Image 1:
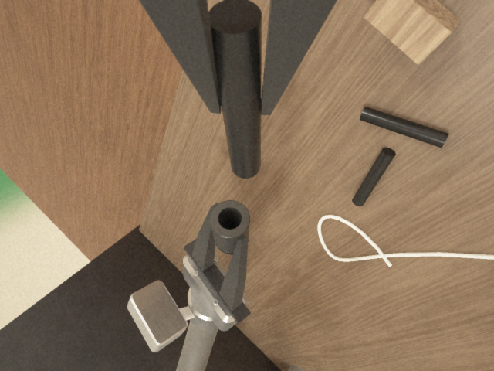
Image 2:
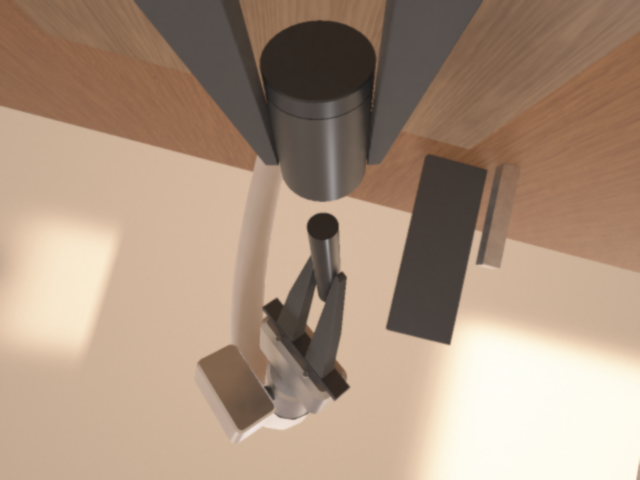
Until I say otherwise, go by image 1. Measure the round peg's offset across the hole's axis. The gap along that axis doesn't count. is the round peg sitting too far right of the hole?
yes

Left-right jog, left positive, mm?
10 mm

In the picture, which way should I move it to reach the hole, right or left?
left

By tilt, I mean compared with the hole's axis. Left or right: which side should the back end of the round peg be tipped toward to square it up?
Right

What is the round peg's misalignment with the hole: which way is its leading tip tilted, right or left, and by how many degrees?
Right, 3 degrees

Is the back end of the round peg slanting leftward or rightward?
It slants leftward.

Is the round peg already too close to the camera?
No

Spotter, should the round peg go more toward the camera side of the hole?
Yes
